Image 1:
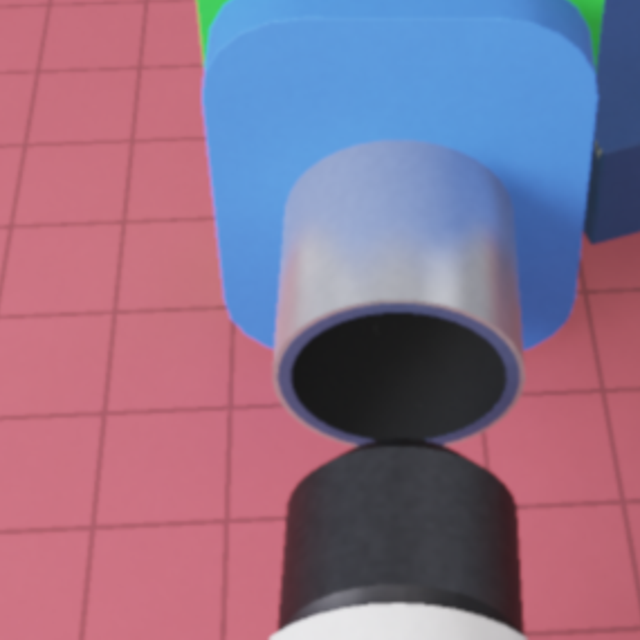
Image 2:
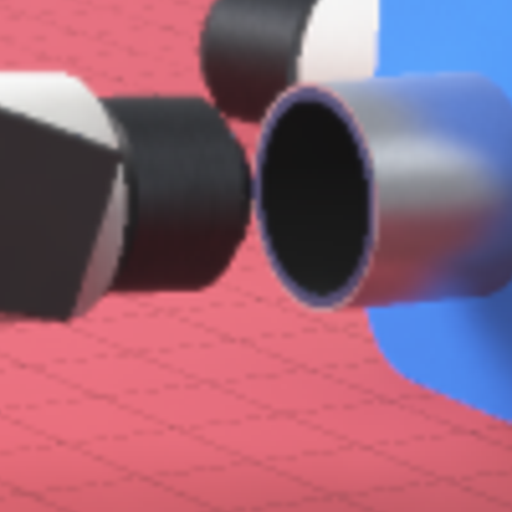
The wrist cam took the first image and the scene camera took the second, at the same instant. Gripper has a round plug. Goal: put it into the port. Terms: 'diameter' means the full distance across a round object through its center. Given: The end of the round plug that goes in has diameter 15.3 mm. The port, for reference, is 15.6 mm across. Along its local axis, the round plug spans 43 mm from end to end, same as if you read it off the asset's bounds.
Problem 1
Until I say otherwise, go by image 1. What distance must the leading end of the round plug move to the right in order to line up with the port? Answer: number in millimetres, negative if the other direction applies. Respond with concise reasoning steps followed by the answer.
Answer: Tip at (402, 486), port at (398, 379)
Gap along the axis ≈ 9.4 mm
Pushed straight in, it lands at (402, 369)
Its miss has a component of 3.7 px to the right
Scale that way ≈ 13.97 px/mm
Offset = 3.7 / 13.97 = 0.3 mm
=> -0.3

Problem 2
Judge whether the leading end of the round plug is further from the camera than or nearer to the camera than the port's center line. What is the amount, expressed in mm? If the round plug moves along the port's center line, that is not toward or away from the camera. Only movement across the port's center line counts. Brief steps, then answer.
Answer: Image 1: tip at (402, 486), port at (398, 379)
Image 2: tip at (216, 191), port at (314, 197)
Let g be the gap along the axis, d the offset away from image 1's camera, and s the offset to the right in image 1
s ≈ 0.3 mm
In image 1 it looks 6.9 mm out along the axis: 0.81 g + 0.58 d = 6.9
In image 2 it looks -1.1 mm across the axis (down is positive): 0.97 d + 0.26 s = -1.1
Solving: g = 9.4 mm, d = -1.2 mm
=> 1.2 mm nearer
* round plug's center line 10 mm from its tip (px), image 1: (400, 627)
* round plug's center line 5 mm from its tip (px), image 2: (161, 193)
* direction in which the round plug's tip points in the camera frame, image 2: [0.83, -0.05, 0.56]
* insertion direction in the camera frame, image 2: [0.83, -0.09, 0.55]
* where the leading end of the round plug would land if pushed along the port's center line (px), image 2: (317, 183)

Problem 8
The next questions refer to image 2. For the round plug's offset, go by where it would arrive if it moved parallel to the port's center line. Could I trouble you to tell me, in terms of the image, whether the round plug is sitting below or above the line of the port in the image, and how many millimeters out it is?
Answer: Above, 1.1 mm
